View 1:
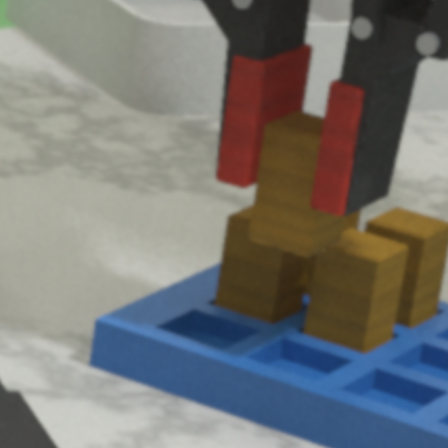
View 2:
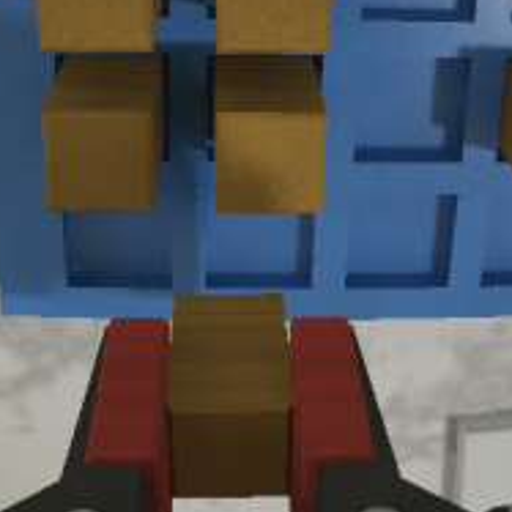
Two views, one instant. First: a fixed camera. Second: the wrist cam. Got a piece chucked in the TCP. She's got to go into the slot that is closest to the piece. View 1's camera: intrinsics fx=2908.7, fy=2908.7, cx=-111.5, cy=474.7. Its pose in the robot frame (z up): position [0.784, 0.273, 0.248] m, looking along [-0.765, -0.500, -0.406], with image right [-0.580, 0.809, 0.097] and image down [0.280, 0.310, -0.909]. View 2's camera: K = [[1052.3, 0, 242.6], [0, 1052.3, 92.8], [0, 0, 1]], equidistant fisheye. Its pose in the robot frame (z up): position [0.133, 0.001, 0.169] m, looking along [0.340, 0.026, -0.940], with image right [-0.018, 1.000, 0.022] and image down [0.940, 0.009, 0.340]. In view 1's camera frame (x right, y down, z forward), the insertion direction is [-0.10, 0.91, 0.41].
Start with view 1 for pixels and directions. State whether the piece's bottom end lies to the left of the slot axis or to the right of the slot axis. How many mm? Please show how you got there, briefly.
Leading end at x=294, y=241, slot at x=299, y=359
Gap along the axis ≈ 27.1 mm
Pushed straight in, it lands at x=276, y=353
Its miss has a component of 24.1 px to the left
Scale that way ≈ 4.43 px/mm
Offset = 24.1 / 4.43 = 5.4 mm
So: left, 5.4 mm
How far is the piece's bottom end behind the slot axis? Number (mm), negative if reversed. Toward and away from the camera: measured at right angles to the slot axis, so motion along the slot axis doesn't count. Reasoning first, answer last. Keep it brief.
View 1: leading end at x=294, y=241, slot at x=299, y=359
View 2: leading end at x=229, y=336, slot at x=260, y=242
Let g be the gap along the axis, d the offset away from view 1's camera, and s the offset to the right in view 1
s ≈ -5.4 mm
In view 1 it looks 25.8 mm out along the axis: 0.94 g + 0.35 d = 25.8
In view 2 it looks 13.4 mm out along the axis: 0.47 g - 0.83 d - 0.3 s = 13.4
Solving: g = 27.0 mm, d = 1.1 mm
So: 1.1
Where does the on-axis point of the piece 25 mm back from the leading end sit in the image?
x=311, y=135
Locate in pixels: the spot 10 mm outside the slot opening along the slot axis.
x=306, y=318
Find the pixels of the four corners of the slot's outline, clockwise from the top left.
x=245, y=357, x=283, y=337, x=353, y=360, x=316, y=381
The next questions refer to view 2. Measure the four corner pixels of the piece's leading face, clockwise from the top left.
x=180, y=295, x=277, y=295, x=276, y=374, x=182, y=375
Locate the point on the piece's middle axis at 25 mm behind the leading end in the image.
x=230, y=443
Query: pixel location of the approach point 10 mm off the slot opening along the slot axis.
x=262, y=272
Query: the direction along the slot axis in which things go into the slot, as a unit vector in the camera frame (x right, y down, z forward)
[-0.02, -0.34, 0.94]
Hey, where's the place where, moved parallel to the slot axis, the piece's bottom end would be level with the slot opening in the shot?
x=227, y=249
